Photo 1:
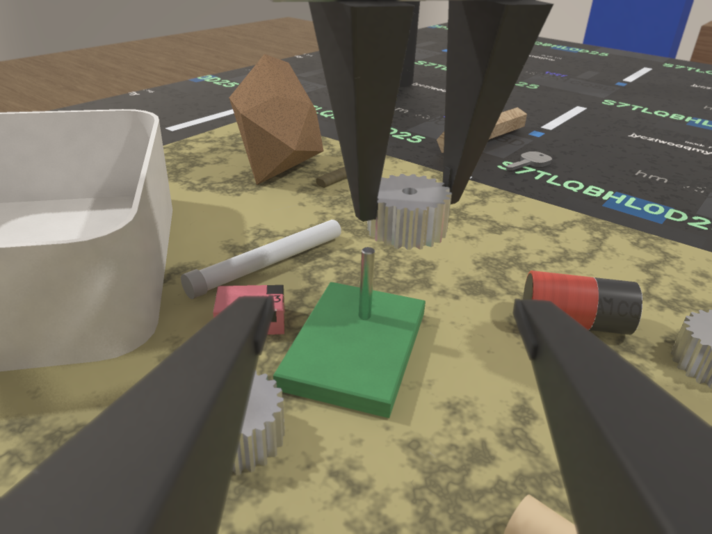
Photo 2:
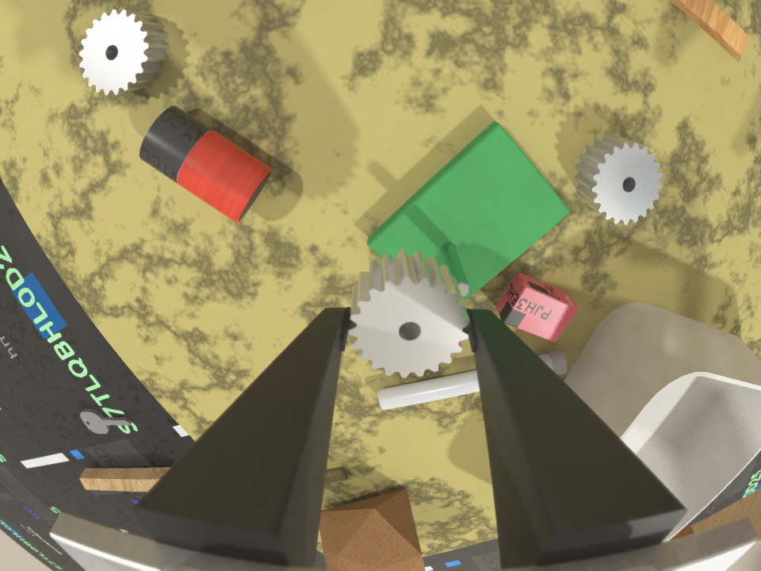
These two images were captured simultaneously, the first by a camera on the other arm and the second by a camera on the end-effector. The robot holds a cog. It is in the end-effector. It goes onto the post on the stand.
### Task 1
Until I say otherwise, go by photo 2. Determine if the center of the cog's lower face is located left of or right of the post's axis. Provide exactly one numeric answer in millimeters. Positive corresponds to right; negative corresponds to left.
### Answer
-19
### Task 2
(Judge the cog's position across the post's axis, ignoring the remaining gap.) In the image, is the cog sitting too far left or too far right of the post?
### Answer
Left
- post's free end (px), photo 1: [368, 249]
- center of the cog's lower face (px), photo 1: [407, 229]
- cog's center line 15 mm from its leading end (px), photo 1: [409, 198]
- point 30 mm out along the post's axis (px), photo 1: [371, 187]
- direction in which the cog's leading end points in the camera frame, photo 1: [-0.01, 0.83, 0.55]
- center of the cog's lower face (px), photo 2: [405, 299]
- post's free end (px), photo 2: [461, 290]
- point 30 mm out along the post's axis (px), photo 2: [477, 341]
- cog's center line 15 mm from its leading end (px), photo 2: [408, 324]
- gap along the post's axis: 6 mm
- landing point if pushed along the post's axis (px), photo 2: [404, 290]
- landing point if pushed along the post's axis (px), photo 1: [406, 240]
